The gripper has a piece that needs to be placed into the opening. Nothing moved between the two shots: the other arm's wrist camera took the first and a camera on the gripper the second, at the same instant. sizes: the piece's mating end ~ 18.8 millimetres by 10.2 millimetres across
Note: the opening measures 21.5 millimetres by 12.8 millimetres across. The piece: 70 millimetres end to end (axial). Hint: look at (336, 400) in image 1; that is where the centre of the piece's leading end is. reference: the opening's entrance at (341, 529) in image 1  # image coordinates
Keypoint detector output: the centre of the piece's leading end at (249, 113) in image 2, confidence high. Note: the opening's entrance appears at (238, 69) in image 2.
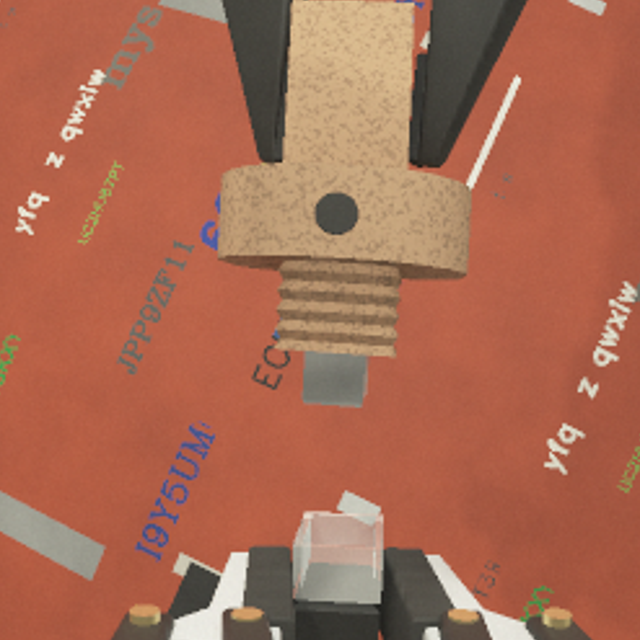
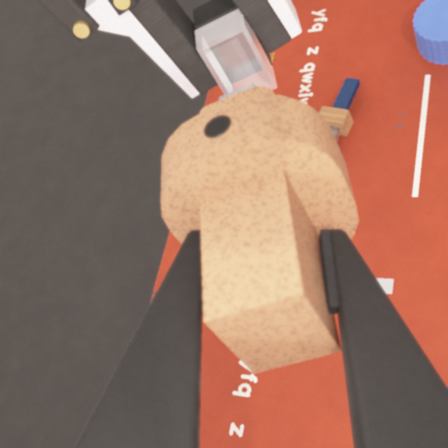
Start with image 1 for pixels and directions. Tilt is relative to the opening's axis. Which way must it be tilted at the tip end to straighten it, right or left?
right

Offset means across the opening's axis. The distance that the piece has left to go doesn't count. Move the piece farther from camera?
Yes

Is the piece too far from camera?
No

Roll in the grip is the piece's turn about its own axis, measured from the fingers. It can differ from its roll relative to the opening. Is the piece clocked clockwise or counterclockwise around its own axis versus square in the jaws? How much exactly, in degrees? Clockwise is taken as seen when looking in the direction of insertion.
counterclockwise, 24 degrees

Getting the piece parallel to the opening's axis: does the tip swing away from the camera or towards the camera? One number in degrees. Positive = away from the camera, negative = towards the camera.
0

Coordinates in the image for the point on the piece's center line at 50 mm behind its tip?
(352, 125)

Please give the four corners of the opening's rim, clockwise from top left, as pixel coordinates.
(311, 513), (375, 516), (375, 546), (302, 543)

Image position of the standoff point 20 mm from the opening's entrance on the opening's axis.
(345, 423)

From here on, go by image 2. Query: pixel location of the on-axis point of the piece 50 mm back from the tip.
(267, 259)

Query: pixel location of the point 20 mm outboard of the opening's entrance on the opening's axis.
(245, 110)

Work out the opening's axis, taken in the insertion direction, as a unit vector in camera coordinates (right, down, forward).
[-0.09, -0.76, 0.64]

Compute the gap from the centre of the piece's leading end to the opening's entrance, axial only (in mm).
24.4 mm

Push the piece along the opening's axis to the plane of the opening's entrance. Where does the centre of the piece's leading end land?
(241, 62)

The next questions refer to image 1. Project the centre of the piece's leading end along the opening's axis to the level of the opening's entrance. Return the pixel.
(331, 531)

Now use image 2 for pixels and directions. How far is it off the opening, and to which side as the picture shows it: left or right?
1.1 mm to the right

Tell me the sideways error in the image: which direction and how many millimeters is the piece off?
Right, 1.1 mm
